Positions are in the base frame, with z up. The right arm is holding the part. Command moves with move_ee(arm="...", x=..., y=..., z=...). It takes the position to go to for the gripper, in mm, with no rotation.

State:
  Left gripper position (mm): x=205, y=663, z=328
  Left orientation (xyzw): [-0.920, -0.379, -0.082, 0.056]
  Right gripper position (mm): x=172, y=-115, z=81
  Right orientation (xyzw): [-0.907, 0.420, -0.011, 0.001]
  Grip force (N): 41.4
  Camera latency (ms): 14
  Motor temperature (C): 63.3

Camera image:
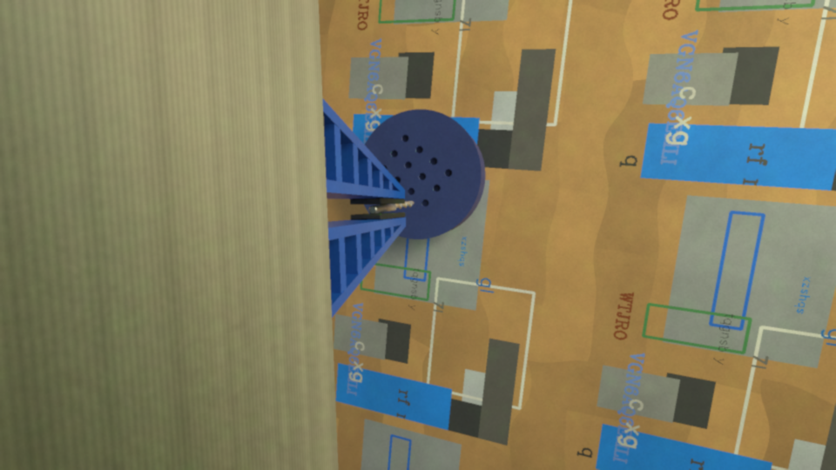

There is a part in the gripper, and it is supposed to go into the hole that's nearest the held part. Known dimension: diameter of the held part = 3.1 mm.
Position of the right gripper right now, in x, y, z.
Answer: x=172, y=-115, z=81

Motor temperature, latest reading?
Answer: 63.3 C

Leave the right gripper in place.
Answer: move_ee(arm="right", x=172, y=-115, z=81)
